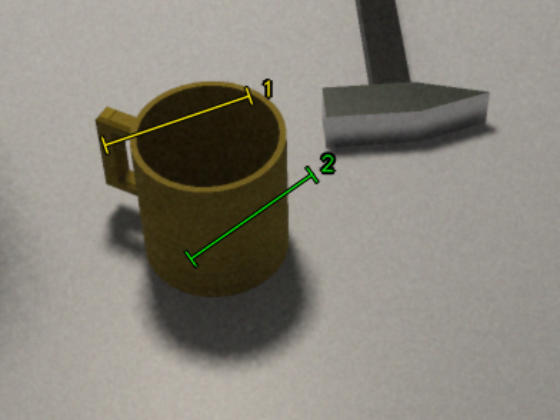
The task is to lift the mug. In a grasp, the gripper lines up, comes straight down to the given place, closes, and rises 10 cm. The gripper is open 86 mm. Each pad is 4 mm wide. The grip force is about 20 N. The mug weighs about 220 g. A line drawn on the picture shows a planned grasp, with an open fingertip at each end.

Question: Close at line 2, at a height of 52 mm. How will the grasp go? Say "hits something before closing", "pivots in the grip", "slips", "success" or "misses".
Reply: slips
